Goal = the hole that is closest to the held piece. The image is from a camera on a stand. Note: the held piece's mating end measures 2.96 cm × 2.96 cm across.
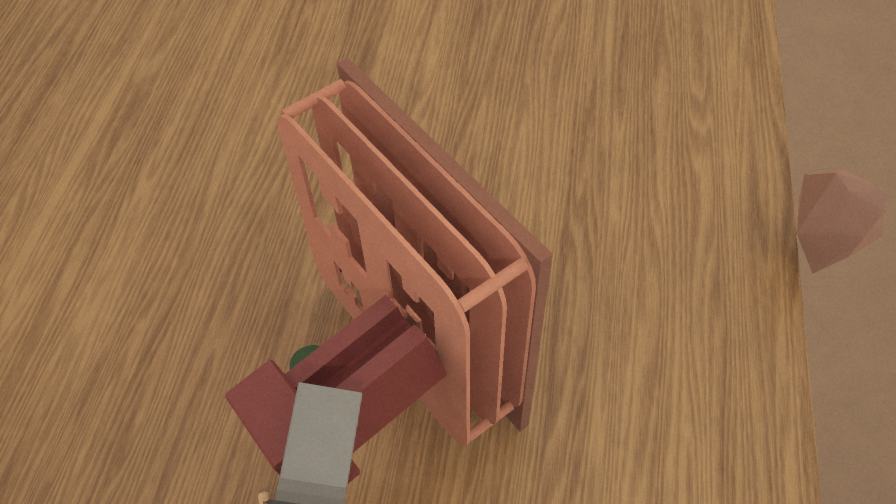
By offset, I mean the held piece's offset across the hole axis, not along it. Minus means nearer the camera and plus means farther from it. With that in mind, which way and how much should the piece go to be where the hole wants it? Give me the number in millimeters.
-6.2 mm
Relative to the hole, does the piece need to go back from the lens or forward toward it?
Forward toward the lens, 6.2 mm.
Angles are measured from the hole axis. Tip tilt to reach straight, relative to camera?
7° away from the camera.
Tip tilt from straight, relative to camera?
7° toward the camera.
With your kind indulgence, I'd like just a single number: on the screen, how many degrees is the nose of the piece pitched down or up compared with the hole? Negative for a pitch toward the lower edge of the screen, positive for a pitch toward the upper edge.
+5°
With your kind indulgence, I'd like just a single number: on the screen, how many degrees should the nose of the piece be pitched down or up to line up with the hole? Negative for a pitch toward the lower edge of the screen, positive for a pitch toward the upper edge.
-5°
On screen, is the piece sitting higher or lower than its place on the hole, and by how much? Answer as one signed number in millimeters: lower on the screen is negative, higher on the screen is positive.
-11.4 mm
